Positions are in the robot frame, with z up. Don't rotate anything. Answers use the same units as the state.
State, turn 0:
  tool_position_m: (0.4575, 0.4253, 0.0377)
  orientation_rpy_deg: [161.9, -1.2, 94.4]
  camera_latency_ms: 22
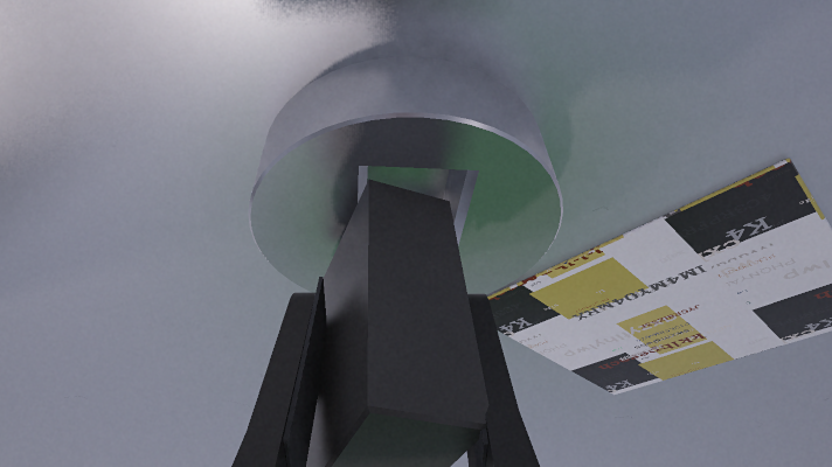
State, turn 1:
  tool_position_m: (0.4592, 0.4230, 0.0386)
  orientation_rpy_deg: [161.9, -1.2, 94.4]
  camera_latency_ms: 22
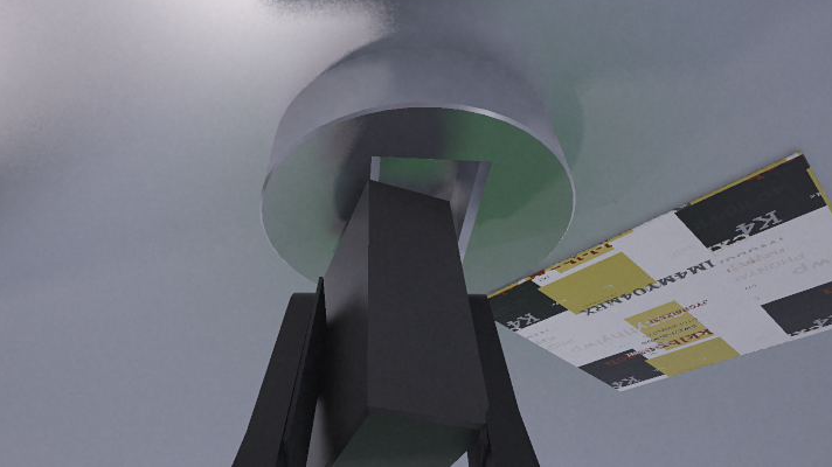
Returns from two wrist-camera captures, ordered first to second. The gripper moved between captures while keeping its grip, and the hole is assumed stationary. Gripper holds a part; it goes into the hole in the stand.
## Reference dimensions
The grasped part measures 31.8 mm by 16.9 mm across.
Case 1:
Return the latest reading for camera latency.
22 ms
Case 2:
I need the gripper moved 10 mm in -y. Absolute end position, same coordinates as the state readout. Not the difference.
(0.4592, 0.4130, 0.0386)
